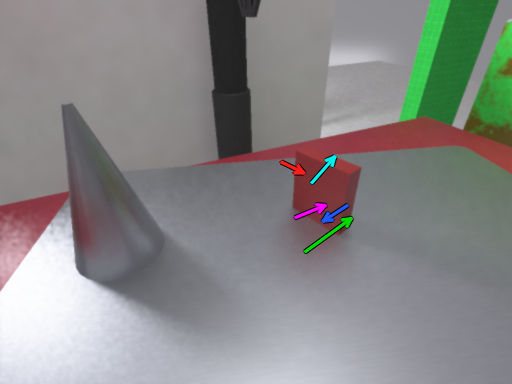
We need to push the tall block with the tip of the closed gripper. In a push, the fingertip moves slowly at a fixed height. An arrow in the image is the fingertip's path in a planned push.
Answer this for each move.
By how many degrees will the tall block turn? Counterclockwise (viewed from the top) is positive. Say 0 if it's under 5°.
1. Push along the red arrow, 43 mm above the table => 0
